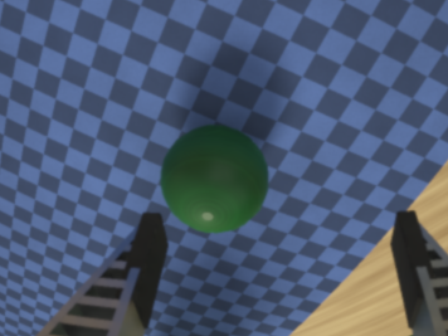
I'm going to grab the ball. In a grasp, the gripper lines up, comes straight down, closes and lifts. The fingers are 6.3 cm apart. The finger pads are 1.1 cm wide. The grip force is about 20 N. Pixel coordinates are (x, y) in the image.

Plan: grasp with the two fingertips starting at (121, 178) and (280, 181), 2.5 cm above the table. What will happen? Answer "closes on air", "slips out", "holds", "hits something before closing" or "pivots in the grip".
holds
